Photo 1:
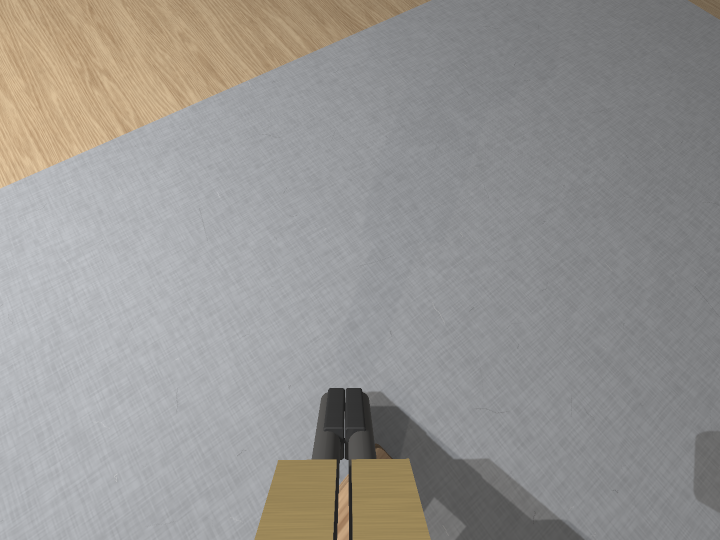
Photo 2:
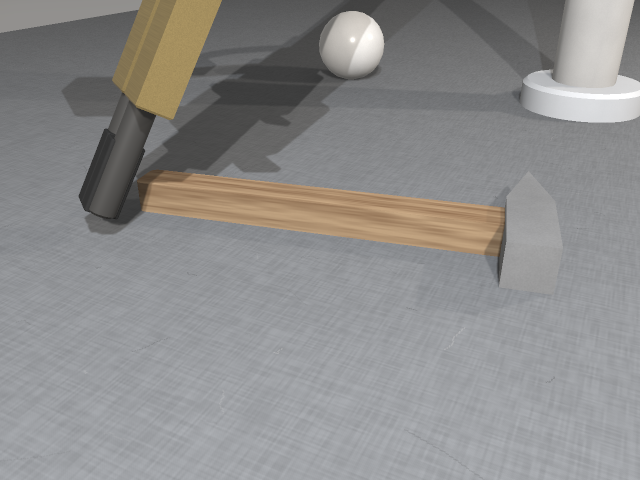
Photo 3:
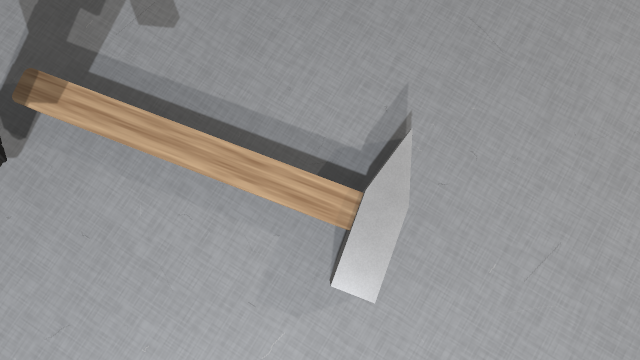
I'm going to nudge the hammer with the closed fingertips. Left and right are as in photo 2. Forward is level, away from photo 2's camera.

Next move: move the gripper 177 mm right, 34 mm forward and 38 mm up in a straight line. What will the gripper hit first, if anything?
Nothing
